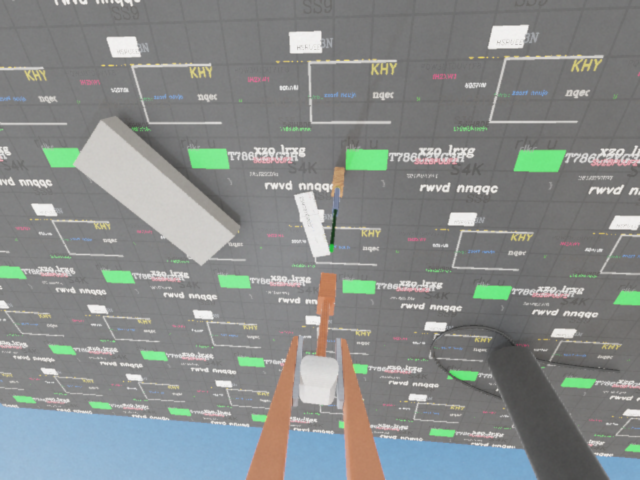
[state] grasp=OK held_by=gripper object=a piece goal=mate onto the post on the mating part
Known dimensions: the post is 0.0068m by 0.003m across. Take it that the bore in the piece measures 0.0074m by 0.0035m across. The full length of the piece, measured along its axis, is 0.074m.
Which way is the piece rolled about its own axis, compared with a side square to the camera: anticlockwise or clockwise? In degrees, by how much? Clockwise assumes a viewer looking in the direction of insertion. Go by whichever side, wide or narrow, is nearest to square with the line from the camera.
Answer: 0°
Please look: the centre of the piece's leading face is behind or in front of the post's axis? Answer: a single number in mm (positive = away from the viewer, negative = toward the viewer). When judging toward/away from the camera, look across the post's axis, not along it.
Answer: 5.3
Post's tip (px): [331, 248]
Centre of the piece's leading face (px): [328, 281]
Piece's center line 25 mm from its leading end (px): [325, 310]
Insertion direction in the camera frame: [0.09, -0.51, 0.85]
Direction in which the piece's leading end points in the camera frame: [0.09, -0.52, 0.85]
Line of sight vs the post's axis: 33°
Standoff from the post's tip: 29.5 mm
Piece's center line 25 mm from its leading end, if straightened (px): [325, 310]
